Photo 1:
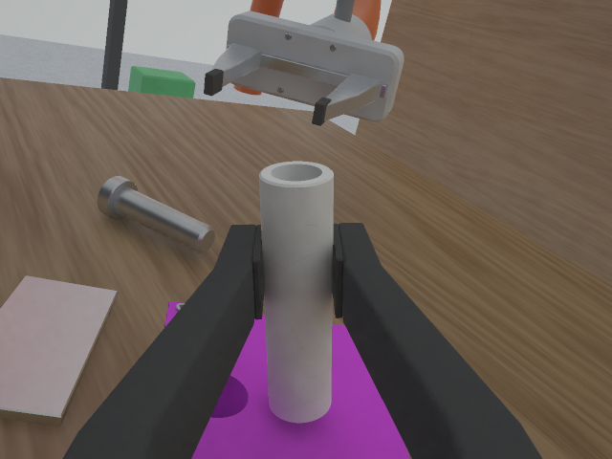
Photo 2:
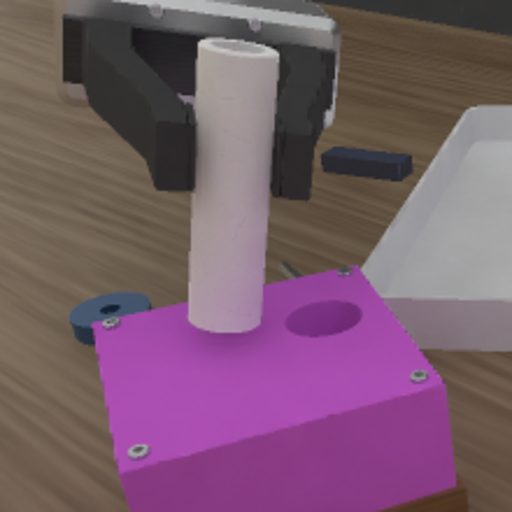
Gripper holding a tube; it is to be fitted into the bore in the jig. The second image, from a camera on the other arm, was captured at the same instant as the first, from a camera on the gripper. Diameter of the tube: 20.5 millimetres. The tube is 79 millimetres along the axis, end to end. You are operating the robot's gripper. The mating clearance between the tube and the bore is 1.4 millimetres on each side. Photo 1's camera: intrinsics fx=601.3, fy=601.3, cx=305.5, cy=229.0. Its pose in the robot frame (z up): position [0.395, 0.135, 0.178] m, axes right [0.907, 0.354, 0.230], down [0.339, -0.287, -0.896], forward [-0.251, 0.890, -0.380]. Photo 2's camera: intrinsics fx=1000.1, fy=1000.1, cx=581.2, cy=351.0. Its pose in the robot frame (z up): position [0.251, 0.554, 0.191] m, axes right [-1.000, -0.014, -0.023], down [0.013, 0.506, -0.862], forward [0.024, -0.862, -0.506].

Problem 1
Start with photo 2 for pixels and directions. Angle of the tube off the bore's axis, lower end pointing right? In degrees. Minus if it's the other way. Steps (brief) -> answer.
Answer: Lower end at (224, 318)
50 mm back along its center line: (233, 154)
If it were straight, that would be at (187, 156)
The difference has a component of 45.7 px right
At about 3.84 px/mm, that's 45.7 / 3.84 = 11.9 mm
Its top leans asin(11.9 / 50) = 14° that way, so its lower end points left
=> -14

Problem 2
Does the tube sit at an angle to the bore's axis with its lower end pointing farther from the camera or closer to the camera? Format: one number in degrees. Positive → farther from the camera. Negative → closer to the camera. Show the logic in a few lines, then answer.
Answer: If it were straight, the tube would be seen about 64° from end-on
It's seen about 66° from end-on
Its top leans 66 - 64 = 2° farther from the camera, so its lower end points closer to the camera
=> -2
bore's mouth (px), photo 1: (213, 393)
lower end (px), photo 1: (299, 400)
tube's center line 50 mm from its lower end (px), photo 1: (297, 266)
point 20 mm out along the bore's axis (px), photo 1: (224, 343)
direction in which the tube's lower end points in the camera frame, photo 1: [0.01, 0.91, 0.42]
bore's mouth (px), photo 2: (324, 318)
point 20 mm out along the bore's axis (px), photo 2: (313, 258)
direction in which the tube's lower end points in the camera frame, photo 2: [-0.19, 0.90, 0.40]
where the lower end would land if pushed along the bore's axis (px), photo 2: (228, 333)
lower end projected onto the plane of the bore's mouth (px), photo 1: (296, 412)

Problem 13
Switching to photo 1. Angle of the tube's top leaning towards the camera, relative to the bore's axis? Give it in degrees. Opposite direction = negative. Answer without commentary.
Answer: 3

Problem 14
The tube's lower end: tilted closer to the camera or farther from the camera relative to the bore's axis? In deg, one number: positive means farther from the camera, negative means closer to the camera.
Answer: 3
